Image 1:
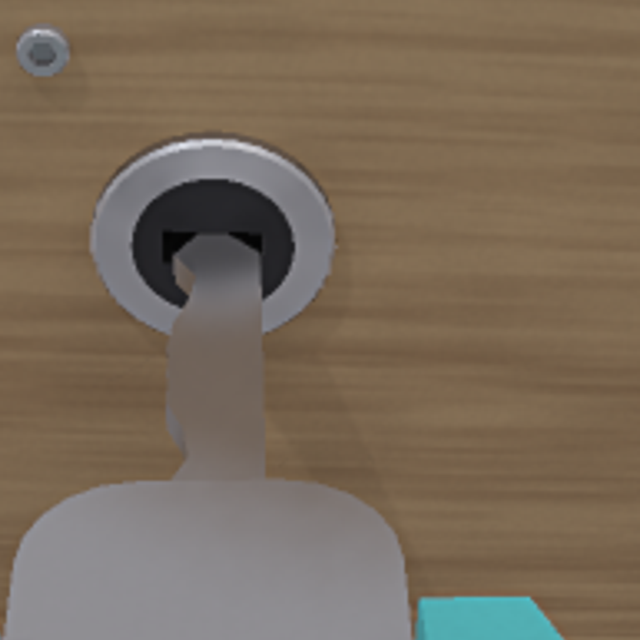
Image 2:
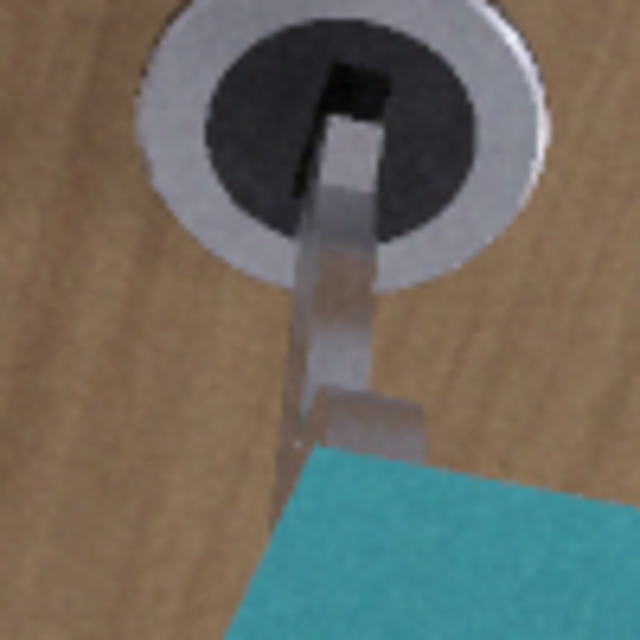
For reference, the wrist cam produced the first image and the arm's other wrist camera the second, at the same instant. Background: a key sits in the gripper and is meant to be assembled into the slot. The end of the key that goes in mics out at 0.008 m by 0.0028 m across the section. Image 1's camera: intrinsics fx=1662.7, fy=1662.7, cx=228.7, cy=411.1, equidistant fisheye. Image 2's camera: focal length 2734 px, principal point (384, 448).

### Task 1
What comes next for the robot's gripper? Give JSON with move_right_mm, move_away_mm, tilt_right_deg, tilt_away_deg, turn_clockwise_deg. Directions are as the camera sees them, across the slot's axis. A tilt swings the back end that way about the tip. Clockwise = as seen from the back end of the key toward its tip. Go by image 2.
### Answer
{"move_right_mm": -0.2, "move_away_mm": -0.1, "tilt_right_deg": 1, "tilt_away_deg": -1, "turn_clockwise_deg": 2}
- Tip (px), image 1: (213, 247)
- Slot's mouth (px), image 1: (213, 248)
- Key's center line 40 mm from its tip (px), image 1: (208, 590)
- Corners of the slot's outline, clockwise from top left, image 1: (162, 230), (263, 232), (262, 265), (163, 262)
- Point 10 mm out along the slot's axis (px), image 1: (210, 317)
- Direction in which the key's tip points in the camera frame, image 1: [0.00, -0.65, 0.76]
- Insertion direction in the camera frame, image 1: [0.01, -0.64, 0.77]
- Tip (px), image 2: (345, 139)
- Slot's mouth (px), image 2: (341, 136)
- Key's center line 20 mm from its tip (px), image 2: (325, 383)
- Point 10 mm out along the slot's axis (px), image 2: (336, 249)
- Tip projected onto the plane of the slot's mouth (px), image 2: (345, 137)
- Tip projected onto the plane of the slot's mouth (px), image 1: (213, 245)

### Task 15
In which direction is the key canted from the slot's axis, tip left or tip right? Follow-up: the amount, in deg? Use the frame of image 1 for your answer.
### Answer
Left, 1 deg

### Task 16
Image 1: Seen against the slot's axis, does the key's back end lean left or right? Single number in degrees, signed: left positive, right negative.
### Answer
-1
